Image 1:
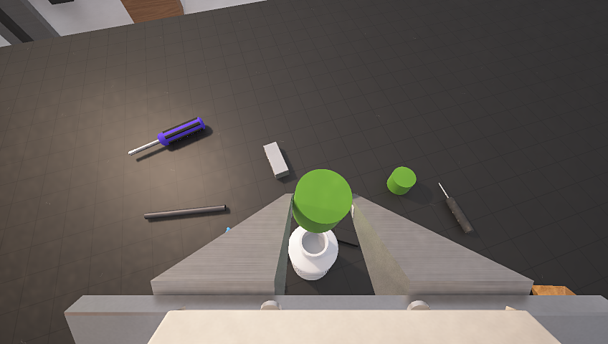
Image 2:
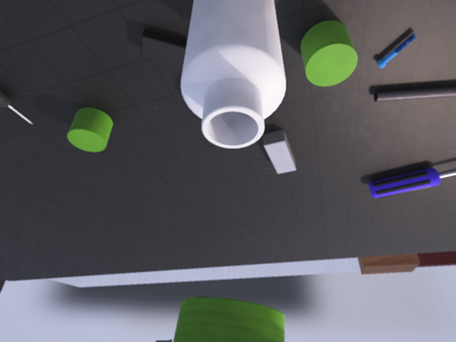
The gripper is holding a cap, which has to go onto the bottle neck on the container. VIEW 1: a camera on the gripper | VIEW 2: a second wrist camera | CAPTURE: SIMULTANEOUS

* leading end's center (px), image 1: (316, 208)
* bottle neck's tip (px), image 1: (313, 241)
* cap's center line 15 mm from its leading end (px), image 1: (320, 201)
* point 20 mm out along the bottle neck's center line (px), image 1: (314, 235)
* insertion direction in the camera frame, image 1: [0.00, 0.46, 0.89]
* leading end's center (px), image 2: (232, 310)
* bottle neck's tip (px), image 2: (232, 129)
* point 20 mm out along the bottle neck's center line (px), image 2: (232, 169)
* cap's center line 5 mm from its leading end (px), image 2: (230, 328)
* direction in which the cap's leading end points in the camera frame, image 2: [0.12, -0.80, 0.59]
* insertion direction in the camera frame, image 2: [0.01, -0.84, 0.54]
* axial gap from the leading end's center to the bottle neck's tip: 68.0 mm
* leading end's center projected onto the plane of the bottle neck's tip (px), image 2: (233, 138)
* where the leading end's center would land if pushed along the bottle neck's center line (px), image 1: (313, 234)
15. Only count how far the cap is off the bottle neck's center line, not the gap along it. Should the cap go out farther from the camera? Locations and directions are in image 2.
No
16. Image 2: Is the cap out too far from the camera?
Yes
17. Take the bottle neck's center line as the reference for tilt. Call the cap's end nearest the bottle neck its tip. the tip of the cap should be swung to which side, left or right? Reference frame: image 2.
left
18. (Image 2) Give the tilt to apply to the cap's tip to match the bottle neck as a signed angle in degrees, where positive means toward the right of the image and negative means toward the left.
-6.2°
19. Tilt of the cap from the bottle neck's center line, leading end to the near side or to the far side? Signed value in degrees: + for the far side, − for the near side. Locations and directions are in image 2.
3.4
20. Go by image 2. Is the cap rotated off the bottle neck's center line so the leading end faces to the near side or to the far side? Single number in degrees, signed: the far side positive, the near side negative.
3.4
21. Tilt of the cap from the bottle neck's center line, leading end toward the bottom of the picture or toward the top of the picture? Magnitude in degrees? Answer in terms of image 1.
3.3° up
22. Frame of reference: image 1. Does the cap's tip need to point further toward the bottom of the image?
Yes
